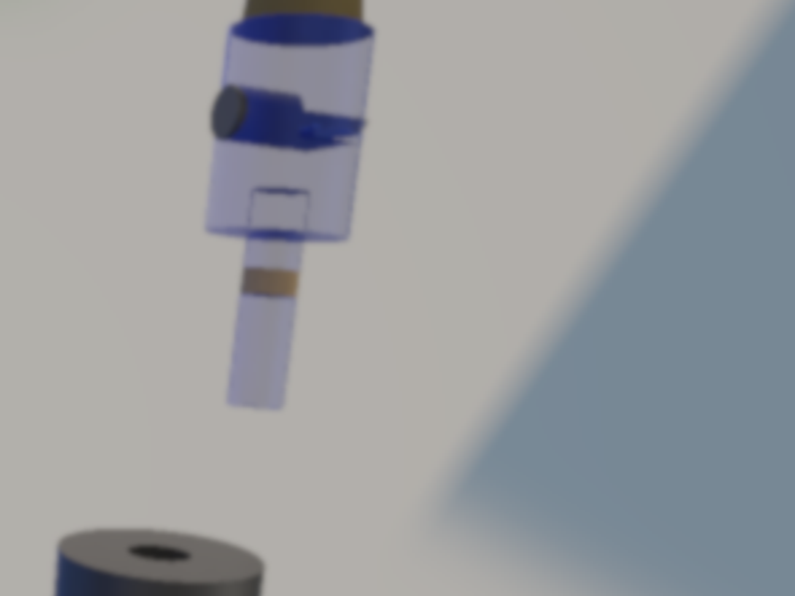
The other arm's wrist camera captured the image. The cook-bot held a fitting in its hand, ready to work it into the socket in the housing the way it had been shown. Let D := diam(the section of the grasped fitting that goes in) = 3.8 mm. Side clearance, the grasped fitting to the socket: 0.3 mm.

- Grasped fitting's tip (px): [254, 407]
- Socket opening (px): [159, 553]
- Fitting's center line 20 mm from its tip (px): [290, 115]
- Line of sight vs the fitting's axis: 88°
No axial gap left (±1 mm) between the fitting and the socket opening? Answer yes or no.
No
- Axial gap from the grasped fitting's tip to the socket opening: 10 mm
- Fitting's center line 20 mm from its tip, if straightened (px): [285, 111]
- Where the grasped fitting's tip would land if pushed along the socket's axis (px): [240, 545]
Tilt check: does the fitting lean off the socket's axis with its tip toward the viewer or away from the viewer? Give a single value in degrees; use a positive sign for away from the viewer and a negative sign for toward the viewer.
-6
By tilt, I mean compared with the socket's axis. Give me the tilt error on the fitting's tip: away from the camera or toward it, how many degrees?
Toward the camera, 6°
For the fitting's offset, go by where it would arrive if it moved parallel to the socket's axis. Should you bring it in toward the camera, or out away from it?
In toward the camera
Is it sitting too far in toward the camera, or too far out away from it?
Too far out away from it
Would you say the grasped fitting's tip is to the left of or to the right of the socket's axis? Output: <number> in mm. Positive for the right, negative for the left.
5
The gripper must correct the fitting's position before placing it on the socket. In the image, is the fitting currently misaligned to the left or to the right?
To the right
